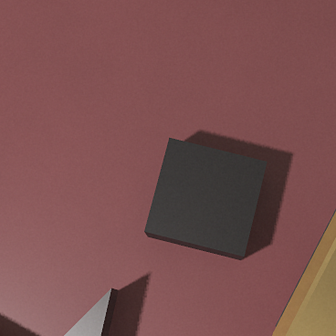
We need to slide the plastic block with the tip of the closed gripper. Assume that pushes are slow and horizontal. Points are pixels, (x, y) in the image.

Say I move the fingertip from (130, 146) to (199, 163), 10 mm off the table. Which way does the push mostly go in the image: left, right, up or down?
right

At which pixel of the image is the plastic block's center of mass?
(205, 200)

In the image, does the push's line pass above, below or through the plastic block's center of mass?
Above it

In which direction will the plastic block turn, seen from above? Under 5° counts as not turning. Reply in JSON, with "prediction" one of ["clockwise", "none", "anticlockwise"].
{"prediction": "clockwise"}
